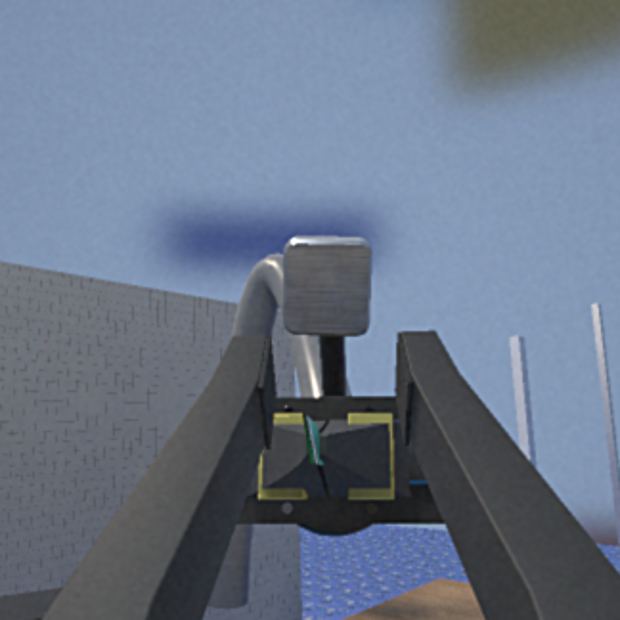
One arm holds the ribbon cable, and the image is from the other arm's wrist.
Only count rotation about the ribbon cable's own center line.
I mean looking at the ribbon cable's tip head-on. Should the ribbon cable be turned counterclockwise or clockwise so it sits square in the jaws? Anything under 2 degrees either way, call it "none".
clockwise
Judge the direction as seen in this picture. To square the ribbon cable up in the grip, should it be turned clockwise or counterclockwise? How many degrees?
11 degrees clockwise
